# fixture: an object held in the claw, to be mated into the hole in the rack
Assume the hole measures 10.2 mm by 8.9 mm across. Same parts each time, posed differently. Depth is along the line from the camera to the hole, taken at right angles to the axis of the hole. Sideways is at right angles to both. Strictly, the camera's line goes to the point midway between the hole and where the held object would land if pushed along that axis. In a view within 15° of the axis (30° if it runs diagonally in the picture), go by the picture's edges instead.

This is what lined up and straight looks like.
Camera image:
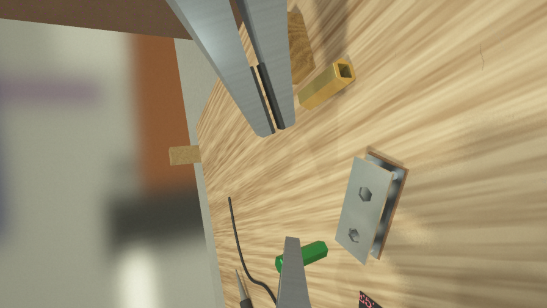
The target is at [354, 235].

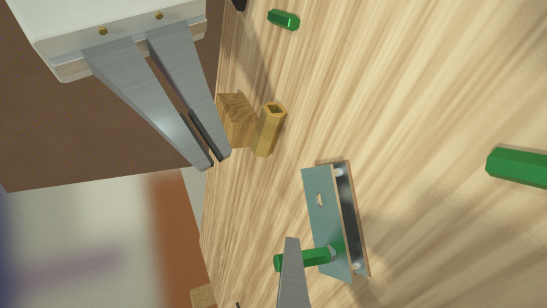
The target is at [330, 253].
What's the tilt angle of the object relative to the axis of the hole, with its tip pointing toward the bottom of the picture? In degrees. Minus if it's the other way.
11
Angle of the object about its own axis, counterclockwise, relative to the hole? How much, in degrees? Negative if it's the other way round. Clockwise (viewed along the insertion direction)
-17
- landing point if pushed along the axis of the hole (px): [328, 253]
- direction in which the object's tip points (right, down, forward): [0.94, -0.03, 0.33]
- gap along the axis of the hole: 1 mm

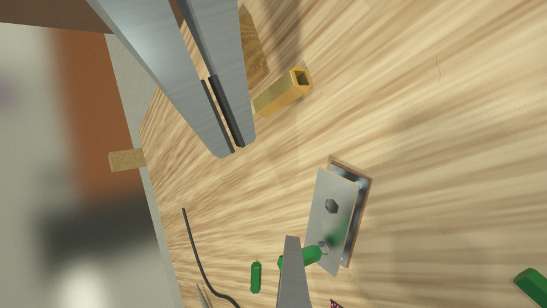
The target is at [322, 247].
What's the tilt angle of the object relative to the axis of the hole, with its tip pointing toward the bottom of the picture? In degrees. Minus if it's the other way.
8
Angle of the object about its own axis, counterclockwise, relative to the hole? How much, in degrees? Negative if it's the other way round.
0
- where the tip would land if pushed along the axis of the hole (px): [322, 247]
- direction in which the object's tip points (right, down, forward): [0.66, 0.07, 0.75]
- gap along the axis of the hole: 7 mm

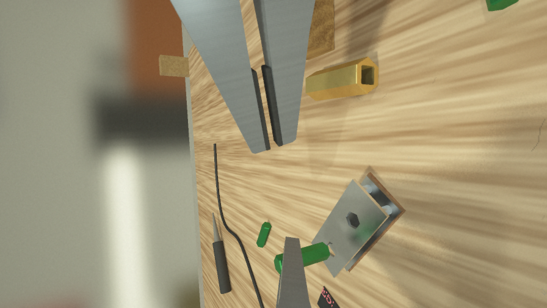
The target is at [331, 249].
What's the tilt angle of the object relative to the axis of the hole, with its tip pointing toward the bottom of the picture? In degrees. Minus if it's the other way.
5
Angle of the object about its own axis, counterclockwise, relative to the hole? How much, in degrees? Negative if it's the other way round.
0
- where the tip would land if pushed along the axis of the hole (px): [340, 244]
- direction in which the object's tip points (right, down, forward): [0.90, -0.09, 0.43]
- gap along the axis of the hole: 13 mm

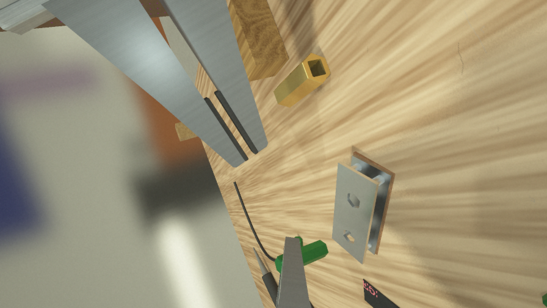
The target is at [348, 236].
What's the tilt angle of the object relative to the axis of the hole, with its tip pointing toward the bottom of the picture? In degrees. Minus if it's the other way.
9
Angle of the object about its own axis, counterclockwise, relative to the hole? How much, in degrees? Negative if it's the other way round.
-18
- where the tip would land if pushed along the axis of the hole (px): [349, 230]
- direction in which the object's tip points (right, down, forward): [0.84, -0.12, 0.53]
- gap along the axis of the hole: 23 mm

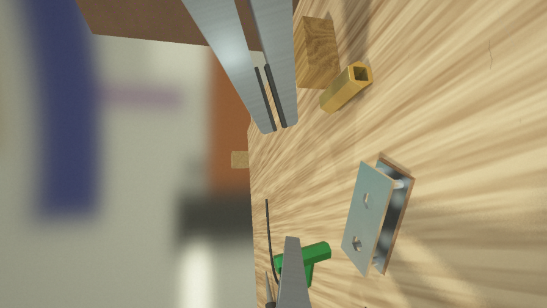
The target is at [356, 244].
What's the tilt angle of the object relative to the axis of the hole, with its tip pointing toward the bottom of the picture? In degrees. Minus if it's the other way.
-7
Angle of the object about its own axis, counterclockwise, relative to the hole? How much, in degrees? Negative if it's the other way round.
-1
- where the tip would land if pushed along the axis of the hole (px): [362, 243]
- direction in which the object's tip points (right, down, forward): [0.95, -0.18, 0.27]
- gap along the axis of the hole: 23 mm

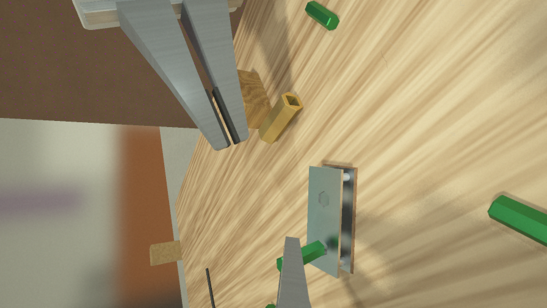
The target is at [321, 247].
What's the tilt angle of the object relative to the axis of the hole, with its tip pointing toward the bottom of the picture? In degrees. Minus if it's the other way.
-7
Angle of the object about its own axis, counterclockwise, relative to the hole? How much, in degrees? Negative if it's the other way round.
0
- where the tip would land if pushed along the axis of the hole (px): [325, 246]
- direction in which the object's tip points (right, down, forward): [0.74, -0.08, 0.67]
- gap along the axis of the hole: 5 mm

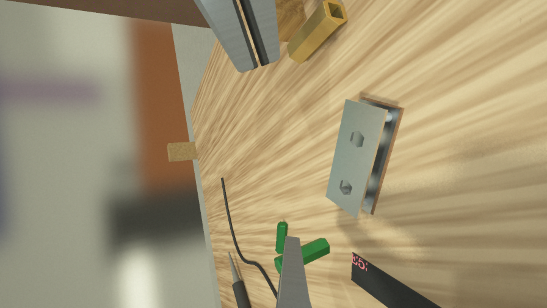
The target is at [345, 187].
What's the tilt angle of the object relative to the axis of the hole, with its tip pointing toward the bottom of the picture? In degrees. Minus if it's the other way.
-3
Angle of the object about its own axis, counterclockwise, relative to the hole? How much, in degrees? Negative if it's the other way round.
8
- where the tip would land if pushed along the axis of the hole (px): [346, 236]
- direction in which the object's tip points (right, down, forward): [0.89, -0.24, 0.39]
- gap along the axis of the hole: 17 mm
